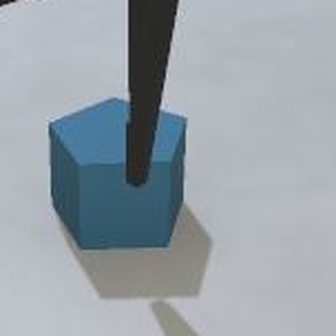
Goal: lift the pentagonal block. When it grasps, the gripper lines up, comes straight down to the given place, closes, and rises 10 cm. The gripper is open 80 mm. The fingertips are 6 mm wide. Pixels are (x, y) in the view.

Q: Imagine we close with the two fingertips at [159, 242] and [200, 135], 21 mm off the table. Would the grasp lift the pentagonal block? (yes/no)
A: no
